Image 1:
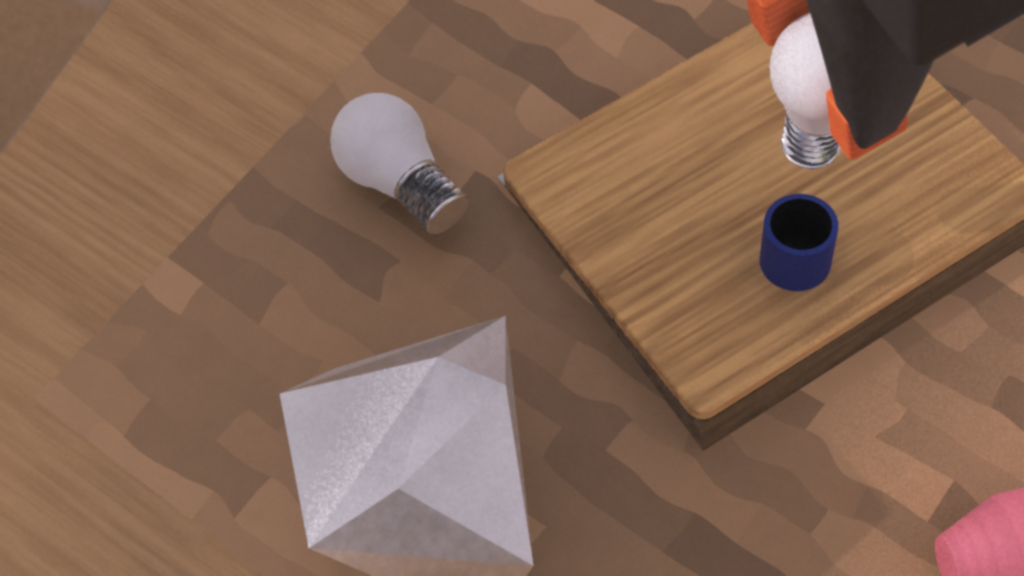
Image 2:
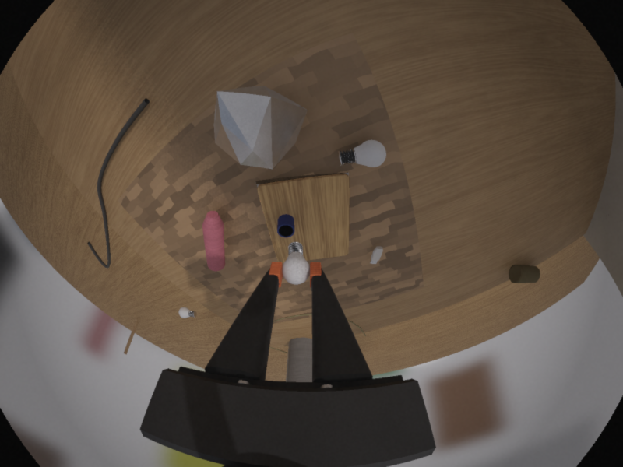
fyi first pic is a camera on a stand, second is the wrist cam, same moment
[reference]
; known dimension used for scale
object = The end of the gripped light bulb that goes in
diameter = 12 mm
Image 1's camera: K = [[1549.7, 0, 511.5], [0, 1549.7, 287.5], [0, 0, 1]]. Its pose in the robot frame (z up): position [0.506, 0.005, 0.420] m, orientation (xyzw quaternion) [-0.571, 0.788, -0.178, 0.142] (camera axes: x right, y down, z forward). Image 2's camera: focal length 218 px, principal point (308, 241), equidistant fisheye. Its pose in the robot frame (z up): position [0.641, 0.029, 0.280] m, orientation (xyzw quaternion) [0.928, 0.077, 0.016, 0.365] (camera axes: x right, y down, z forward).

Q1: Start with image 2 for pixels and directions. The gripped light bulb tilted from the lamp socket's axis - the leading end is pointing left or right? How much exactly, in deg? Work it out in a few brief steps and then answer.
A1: Leading end at (295, 246)
30 mm back along its center line: (296, 275)
If it were straight, that would be at (296, 274)
The difference has a component of 0.5 px left
At about 1.35 px/mm, that's 0.5 / 1.35 = 0.4 mm
Its rear end leans asin(0.4 / 30) = 1° that way, so its leading end points right
Answer: Right, 1°
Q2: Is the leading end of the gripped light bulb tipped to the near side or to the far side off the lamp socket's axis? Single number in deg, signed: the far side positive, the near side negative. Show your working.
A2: Leading end at (295, 246)
30 mm back along its center line: (296, 275)
If it were straight, that would be at (296, 274)
The difference has a component of 0.9 px to the far side
At about 0.85 px/mm, that's 0.9 / 0.85 = 1.1 mm
Its rear end leans asin(1.1 / 30) = 2° that way, so its leading end points to the near side
Answer: -2
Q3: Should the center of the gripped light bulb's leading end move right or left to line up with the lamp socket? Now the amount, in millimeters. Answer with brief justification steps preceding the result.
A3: Leading end at (295, 246), lamp socket at (285, 231)
Gap along the axis ≈ 14.2 mm
Pushed straight in, it lands at (295, 235)
Its miss has a component of 9.1 px right
Scale that way ≈ 1.14 px/mm
Offset = 9.1 / 1.14 = 8.0 mm
Answer: Left, 8.0 mm
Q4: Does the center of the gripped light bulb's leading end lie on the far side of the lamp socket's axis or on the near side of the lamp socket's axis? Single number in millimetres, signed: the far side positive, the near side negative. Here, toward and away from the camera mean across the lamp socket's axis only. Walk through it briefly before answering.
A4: Image 2: leading end at (295, 246), lamp socket at (285, 231)
Image 1: leading end at (809, 146), lamp socket at (801, 224)
Let g be the gap along the axis, d the offset away from image 2's camera, and s the offset to the right in image 2
s ≈ 8.0 mm
In image 2 it looks 12.8 mm out along the axis: 0.63 g + 0.77 d - 0.03 s = 12.8
In image 1 it looks -0.7 mm across the axis (right is positive): 0.8 d - 0.6 s = -0.7
Solving: g = 14.4 mm, d = 5.1 mm
Answer: +5.1
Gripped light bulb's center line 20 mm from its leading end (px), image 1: (823, 84)
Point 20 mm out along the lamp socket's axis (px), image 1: (809, 168)
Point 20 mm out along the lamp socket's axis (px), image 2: (285, 246)
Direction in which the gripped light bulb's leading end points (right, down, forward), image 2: [-0.06, -0.70, 0.72]
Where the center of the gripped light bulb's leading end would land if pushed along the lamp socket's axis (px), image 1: (803, 186)
